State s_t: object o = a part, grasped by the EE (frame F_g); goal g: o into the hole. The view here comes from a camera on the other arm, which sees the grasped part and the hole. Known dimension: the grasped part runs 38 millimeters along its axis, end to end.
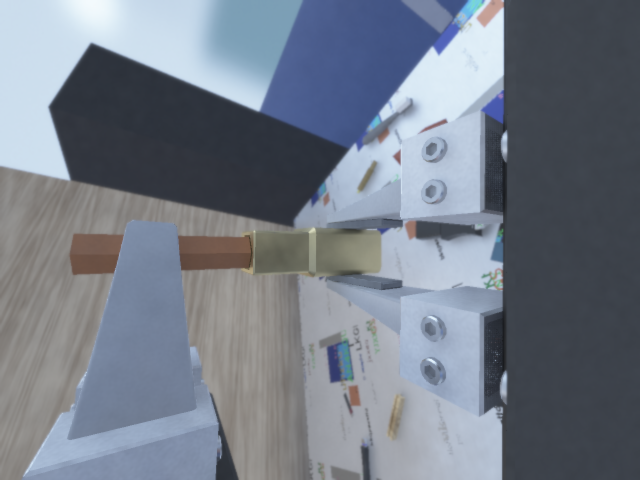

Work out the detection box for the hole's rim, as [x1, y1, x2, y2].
[242, 236, 251, 268]
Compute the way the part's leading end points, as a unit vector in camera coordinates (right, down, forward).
[0.86, 0.01, 0.50]
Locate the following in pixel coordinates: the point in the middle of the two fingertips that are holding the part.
(154,224)
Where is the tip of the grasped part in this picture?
(246,252)
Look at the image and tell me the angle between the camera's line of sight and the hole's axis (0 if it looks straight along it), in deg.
75
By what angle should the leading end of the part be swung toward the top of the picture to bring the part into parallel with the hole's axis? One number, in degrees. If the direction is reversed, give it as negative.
0
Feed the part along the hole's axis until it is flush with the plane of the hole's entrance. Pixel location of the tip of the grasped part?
(246,252)
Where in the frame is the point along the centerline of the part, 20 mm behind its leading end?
(169,252)
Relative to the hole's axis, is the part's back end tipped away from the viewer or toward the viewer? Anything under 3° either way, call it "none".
none
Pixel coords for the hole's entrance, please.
(246,252)
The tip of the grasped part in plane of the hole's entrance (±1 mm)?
Yes
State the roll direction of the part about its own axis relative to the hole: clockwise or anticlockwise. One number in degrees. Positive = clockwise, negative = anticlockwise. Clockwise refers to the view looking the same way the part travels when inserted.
0
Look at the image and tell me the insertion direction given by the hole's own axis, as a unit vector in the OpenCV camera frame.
[0.86, 0.01, 0.50]
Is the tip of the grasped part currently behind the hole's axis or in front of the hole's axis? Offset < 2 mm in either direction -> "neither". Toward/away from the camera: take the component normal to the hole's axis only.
neither
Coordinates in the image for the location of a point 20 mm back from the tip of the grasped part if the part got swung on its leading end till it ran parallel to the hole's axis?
(169,252)
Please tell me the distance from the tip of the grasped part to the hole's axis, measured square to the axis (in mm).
0
